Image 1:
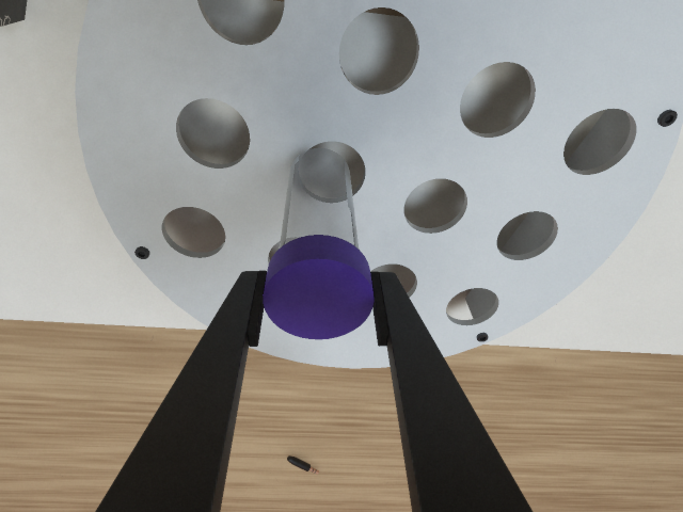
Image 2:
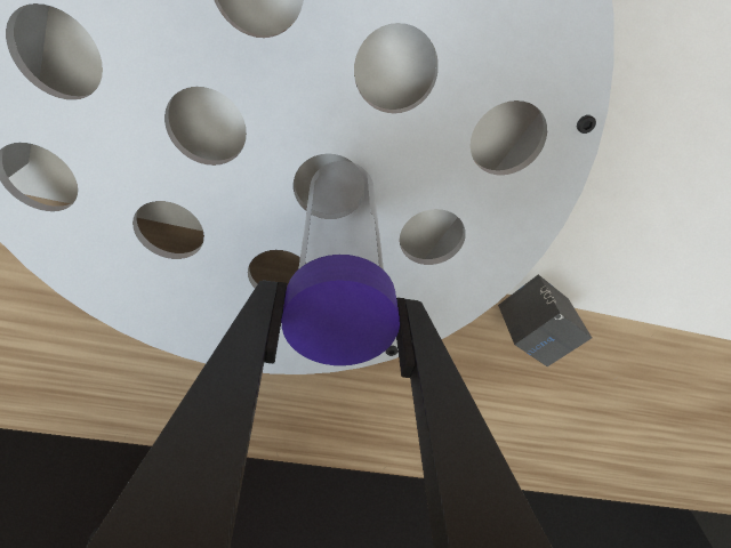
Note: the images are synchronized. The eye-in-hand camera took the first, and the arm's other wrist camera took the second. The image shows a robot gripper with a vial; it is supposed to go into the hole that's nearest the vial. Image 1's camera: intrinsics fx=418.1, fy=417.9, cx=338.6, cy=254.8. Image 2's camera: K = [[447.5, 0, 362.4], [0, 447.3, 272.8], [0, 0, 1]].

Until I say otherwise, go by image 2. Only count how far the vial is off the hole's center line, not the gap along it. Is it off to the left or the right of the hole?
right
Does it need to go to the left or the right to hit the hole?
left
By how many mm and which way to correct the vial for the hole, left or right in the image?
5.2 mm left
